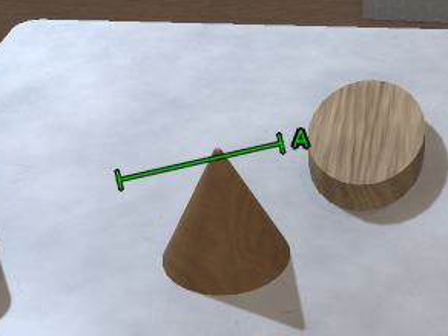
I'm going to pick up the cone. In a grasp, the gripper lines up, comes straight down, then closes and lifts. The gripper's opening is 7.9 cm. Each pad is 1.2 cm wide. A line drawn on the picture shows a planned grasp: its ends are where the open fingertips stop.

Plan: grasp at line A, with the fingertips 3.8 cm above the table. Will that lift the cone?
No
